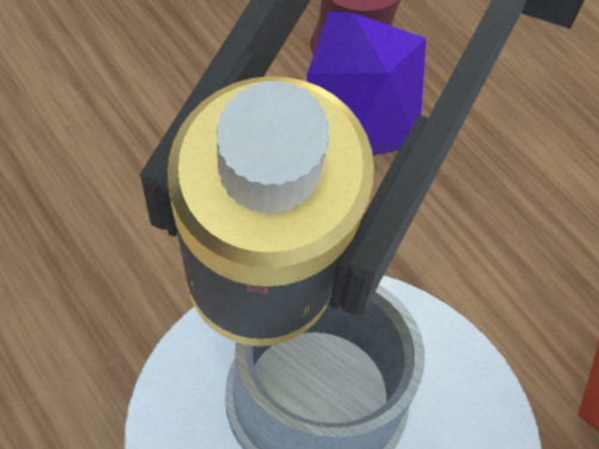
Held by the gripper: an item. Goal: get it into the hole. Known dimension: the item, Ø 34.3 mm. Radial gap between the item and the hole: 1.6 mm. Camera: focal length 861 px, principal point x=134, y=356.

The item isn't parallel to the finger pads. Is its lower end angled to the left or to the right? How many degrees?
Left, 5°
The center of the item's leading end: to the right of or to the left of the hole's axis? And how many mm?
Left, 19.5 mm
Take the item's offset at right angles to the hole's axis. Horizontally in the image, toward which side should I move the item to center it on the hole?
The right.
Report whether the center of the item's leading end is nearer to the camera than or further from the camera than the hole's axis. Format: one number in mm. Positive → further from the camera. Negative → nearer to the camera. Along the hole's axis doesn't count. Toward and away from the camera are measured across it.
7.9
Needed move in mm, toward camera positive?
7.9 mm
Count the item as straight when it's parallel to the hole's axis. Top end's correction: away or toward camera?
away
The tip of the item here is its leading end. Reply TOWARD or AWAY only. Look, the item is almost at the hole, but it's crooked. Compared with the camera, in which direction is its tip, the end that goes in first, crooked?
AWAY
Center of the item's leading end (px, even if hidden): x=259, y=277
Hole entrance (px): x=328, y=349
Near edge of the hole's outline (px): x=317, y=418
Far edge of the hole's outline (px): x=339, y=285
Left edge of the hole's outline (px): x=253, y=336
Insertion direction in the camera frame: [0.08, 0.44, 0.90]
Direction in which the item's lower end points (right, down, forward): [0.12, 0.20, 0.97]
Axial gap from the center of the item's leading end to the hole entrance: 15.2 mm
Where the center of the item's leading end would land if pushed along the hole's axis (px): x=256, y=308
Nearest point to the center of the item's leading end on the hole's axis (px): x=337, y=320
